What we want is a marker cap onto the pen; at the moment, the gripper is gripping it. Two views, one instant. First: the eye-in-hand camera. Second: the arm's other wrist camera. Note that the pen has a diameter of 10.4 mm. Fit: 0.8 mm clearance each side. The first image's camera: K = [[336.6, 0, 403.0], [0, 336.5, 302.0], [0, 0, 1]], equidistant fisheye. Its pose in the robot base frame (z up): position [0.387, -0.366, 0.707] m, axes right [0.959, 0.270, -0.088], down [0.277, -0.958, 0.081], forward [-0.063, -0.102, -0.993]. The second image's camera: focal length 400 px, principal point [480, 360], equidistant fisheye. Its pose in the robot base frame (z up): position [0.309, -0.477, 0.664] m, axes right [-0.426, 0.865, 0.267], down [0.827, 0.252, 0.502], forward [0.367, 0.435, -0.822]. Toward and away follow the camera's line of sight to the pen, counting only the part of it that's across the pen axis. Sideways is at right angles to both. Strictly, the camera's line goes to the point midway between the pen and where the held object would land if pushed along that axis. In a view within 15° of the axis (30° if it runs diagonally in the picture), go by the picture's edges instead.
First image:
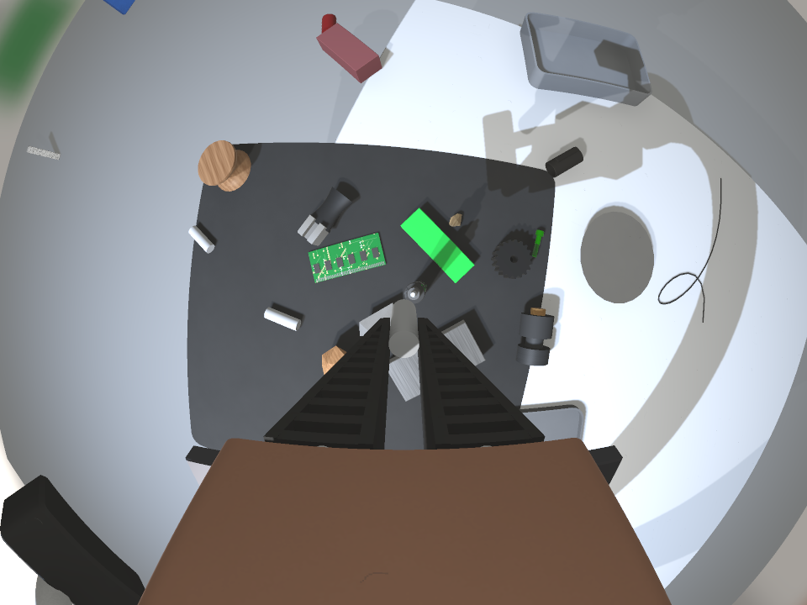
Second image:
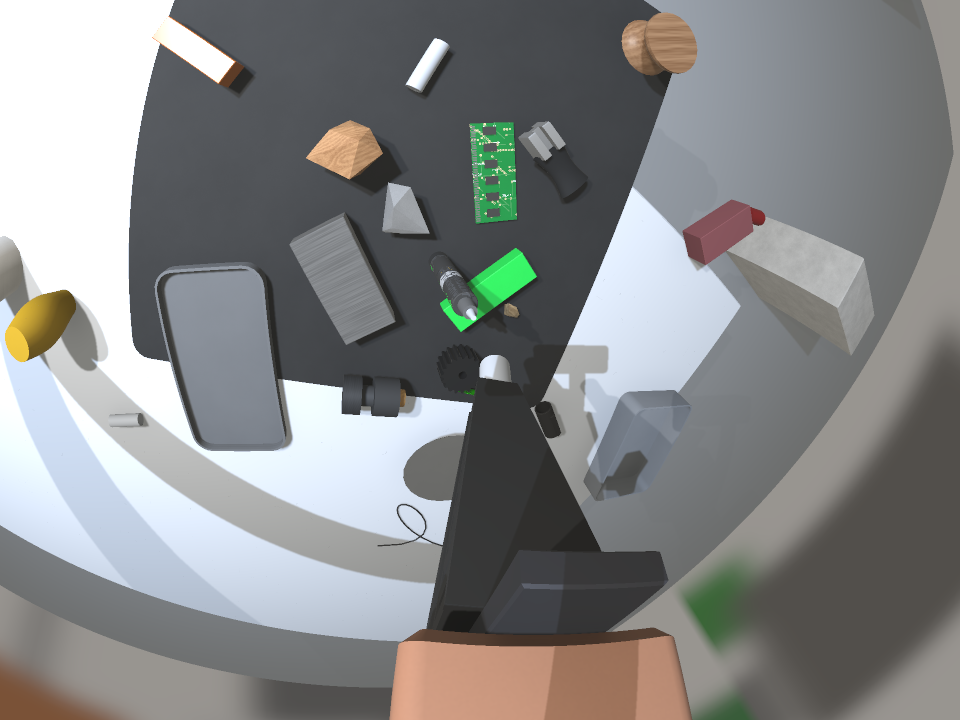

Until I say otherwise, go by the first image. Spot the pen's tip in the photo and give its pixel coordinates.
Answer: [412, 294]
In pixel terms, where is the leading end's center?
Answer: [403, 310]
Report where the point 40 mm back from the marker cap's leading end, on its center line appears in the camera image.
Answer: [403, 341]
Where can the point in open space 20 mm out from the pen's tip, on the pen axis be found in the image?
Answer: [411, 296]
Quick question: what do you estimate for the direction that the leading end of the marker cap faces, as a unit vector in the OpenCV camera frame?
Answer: [0.00, -0.33, 0.94]
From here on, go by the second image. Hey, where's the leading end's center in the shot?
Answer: [494, 367]
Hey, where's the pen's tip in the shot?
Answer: [473, 318]
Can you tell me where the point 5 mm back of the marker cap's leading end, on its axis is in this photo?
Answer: [495, 373]
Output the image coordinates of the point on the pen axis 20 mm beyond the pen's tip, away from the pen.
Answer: [483, 333]
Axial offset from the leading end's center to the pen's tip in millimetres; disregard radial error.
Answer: 58.8 mm
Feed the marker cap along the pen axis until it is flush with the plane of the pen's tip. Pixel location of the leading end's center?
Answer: [464, 315]
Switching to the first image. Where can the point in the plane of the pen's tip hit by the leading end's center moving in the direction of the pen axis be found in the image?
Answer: [410, 302]
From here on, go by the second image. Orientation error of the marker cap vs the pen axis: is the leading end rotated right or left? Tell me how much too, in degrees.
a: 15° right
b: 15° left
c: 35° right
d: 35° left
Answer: a
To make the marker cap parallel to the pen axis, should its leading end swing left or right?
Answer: left
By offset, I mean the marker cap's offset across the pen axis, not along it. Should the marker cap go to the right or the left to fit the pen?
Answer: It should go to the right.
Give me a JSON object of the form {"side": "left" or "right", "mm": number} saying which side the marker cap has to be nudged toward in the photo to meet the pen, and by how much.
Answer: {"side": "right", "mm": 3.6}
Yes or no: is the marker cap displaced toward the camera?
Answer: Yes
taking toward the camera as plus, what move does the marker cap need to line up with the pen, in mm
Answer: -4.8 mm
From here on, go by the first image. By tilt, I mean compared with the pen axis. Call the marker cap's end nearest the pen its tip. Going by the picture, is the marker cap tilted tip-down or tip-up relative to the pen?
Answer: tip-up
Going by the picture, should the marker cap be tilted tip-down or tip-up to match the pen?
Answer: tip-down
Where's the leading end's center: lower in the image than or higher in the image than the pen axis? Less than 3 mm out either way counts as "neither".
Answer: lower
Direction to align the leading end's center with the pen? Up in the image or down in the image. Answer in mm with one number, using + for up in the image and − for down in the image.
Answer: +5.8
